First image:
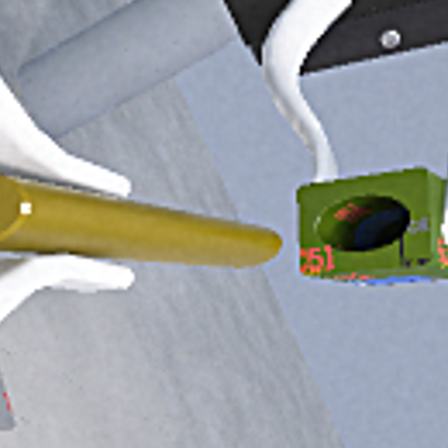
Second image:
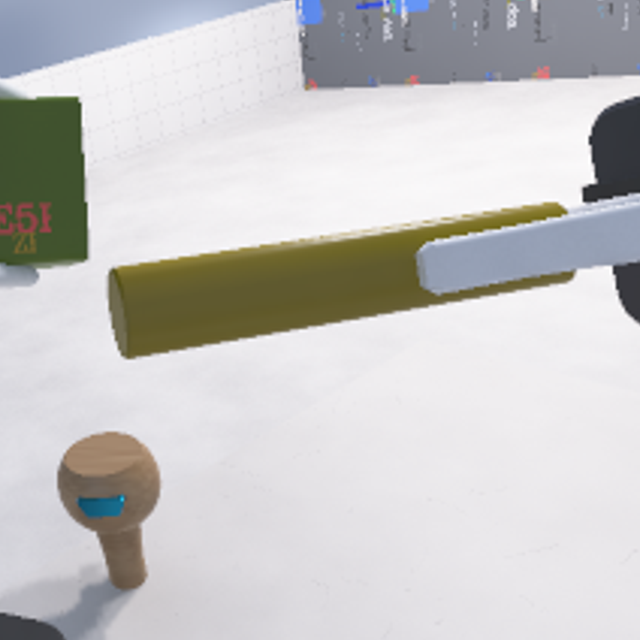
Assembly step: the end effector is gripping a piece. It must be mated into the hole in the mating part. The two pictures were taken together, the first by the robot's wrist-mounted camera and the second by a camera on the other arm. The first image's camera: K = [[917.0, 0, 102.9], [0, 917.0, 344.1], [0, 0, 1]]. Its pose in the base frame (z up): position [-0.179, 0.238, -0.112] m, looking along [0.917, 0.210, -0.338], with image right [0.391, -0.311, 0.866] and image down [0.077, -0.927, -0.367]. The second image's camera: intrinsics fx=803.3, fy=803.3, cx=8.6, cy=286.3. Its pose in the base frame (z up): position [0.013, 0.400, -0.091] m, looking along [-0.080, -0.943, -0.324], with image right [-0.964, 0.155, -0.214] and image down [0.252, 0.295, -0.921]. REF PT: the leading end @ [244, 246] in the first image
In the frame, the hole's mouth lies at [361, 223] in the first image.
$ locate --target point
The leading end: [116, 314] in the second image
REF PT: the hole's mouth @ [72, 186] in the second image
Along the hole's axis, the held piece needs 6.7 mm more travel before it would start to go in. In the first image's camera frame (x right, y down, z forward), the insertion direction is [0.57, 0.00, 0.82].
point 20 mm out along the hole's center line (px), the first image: [320, 210]
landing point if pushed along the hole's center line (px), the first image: [259, 249]
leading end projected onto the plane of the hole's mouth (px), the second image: [75, 316]

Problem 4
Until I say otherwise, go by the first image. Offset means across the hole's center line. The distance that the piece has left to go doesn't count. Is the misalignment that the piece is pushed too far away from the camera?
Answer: Yes
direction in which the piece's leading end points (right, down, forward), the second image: [-0.97, 0.15, -0.20]
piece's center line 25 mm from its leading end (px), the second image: [258, 290]
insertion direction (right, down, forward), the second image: [-0.99, 0.05, -0.15]

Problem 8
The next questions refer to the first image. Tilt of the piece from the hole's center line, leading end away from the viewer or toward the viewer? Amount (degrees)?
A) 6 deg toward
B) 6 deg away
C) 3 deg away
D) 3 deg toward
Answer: B

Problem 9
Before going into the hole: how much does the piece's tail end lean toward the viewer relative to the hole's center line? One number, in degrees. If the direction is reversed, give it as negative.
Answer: +6
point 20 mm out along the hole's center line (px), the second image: [194, 182]

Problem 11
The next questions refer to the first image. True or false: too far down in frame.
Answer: True

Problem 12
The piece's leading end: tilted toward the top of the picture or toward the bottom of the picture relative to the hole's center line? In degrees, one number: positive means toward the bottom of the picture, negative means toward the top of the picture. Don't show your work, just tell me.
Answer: -1
